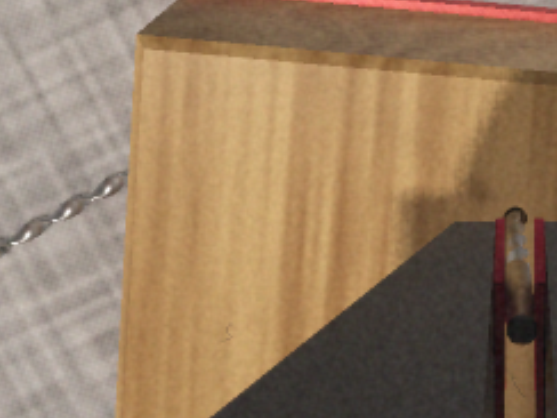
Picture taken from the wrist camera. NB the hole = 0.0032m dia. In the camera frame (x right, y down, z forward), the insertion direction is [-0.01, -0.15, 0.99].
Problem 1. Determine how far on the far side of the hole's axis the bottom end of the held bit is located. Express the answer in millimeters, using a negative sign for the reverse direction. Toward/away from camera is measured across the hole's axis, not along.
-0.4
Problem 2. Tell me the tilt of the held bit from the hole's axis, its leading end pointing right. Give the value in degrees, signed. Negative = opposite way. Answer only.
-1
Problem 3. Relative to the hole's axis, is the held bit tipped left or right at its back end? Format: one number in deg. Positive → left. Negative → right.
-1
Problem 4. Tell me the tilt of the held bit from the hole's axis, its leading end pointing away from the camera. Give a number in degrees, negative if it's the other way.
9
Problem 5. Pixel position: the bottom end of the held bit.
[513, 220]
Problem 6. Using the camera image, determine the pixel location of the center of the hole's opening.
[515, 218]
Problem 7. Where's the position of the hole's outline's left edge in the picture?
[503, 218]
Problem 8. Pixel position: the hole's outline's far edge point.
[515, 229]
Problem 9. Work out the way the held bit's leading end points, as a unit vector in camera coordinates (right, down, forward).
[-0.02, 0.01, 1.00]
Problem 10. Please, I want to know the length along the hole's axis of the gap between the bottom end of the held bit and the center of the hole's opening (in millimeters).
1.9 mm
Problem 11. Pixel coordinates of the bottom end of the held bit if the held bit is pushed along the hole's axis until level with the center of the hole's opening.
[513, 215]
